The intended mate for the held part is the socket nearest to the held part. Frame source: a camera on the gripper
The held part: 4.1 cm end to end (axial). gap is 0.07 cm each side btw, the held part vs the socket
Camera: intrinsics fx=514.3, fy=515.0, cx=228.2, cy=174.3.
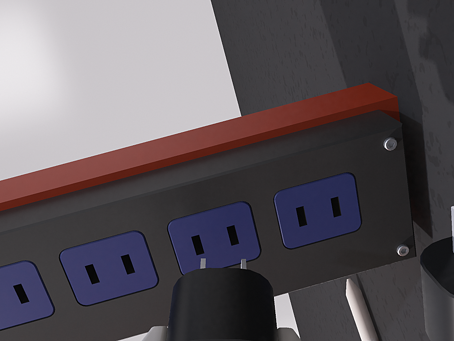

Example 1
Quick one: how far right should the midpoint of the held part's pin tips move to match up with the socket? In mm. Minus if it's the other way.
-1
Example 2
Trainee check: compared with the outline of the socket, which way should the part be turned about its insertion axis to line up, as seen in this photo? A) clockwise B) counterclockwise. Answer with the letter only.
B
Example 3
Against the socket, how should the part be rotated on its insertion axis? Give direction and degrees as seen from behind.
Anticlockwise 13°
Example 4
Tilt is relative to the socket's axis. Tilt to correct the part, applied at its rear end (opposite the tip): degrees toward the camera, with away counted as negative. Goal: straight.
9°
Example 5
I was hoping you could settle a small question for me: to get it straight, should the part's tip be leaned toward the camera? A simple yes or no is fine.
No
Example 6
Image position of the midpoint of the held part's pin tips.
(223, 265)
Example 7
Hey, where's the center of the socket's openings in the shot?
(215, 240)
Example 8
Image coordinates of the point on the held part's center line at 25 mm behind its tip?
(222, 326)
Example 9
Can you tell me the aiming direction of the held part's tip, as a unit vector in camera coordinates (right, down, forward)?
[0.00, -0.52, 0.85]
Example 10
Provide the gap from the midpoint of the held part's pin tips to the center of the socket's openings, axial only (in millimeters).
17 mm
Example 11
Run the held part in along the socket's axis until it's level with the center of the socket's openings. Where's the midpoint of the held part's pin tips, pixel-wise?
(217, 239)
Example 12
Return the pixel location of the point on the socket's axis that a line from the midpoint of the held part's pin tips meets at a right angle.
(221, 265)
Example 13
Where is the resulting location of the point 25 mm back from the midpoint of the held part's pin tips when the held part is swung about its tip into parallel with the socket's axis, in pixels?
(234, 312)
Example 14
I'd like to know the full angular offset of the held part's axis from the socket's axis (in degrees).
13°
